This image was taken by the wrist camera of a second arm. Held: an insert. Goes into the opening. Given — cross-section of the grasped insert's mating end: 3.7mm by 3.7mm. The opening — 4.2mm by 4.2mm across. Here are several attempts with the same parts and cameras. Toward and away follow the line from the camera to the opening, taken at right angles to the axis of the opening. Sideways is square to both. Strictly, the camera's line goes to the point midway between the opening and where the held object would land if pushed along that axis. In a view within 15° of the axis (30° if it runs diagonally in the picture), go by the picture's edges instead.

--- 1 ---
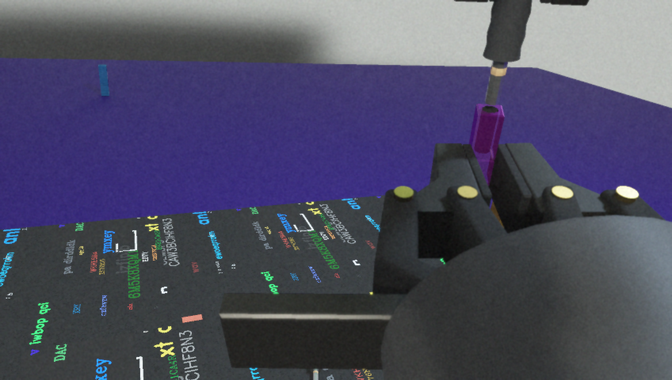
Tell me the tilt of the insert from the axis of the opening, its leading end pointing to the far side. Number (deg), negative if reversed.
0
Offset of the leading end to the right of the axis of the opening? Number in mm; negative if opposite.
0.0
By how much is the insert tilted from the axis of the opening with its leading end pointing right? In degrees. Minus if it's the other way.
0
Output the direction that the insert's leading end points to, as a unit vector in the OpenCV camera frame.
[0.01, 0.81, 0.59]

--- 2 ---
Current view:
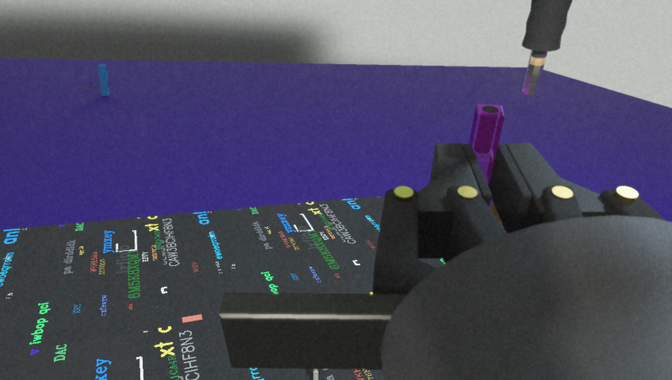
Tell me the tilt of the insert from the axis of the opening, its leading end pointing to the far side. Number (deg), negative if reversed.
1
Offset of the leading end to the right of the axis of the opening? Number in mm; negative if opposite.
8.9
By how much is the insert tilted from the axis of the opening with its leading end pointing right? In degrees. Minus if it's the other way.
1
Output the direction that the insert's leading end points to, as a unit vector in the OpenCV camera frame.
[0.03, 0.80, 0.60]

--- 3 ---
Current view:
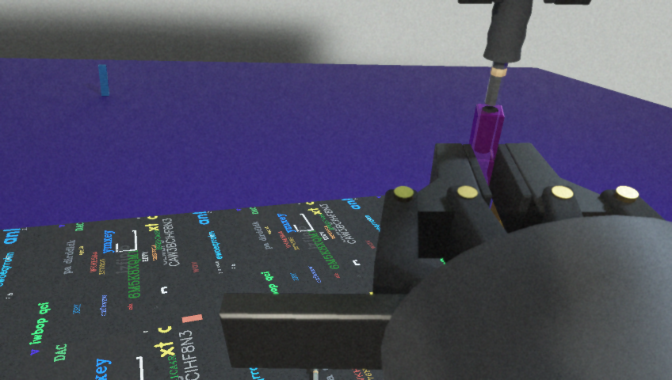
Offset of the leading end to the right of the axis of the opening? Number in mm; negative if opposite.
0.0
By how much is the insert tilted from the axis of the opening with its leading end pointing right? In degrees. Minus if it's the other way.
0
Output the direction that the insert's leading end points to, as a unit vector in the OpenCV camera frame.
[0.01, 0.81, 0.59]

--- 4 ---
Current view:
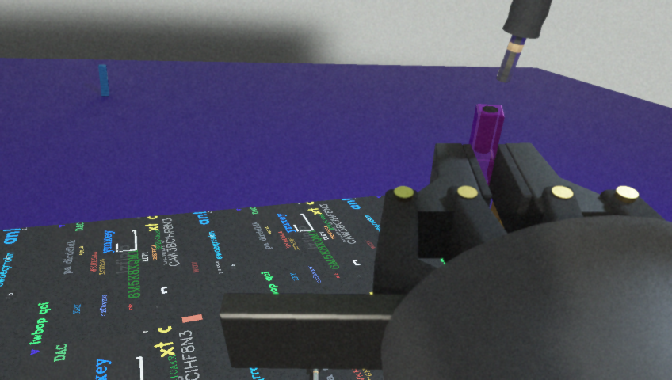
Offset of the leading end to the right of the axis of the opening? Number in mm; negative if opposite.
1.6
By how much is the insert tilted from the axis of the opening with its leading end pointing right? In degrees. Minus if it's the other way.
-8
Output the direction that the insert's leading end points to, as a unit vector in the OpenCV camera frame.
[-0.12, 0.79, 0.60]

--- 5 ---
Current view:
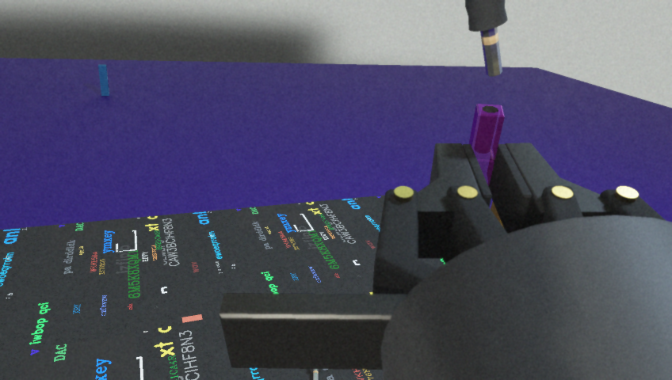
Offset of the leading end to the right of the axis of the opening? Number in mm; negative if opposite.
-0.9
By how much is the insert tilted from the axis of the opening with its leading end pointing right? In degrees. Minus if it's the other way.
17
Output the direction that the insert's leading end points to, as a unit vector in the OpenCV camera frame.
[0.31, 0.79, 0.52]

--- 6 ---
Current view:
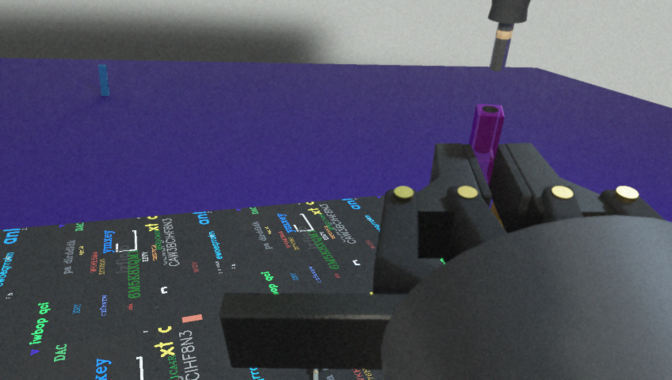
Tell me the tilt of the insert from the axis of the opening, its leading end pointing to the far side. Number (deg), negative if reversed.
0
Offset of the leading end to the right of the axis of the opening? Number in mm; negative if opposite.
-0.5
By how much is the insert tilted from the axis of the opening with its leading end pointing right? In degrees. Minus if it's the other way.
0
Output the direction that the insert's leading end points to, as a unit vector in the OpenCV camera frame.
[0.01, 0.81, 0.59]

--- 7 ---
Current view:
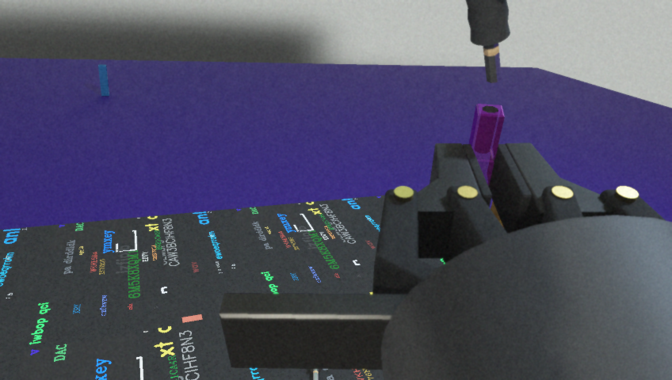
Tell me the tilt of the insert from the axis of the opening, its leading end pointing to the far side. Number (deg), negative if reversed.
17
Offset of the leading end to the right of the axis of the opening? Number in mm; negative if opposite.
-0.7
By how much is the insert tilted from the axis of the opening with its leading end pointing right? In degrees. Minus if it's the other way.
13
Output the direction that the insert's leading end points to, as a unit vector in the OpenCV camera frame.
[0.32, 0.65, 0.69]

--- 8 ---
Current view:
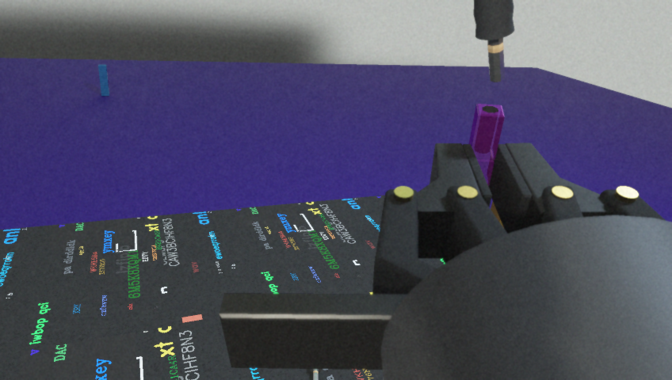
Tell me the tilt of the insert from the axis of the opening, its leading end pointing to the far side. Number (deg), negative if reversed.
8
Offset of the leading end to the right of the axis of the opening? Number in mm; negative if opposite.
0.2
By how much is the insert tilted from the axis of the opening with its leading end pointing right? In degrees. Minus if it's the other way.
13
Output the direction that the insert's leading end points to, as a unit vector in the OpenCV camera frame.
[0.27, 0.75, 0.61]
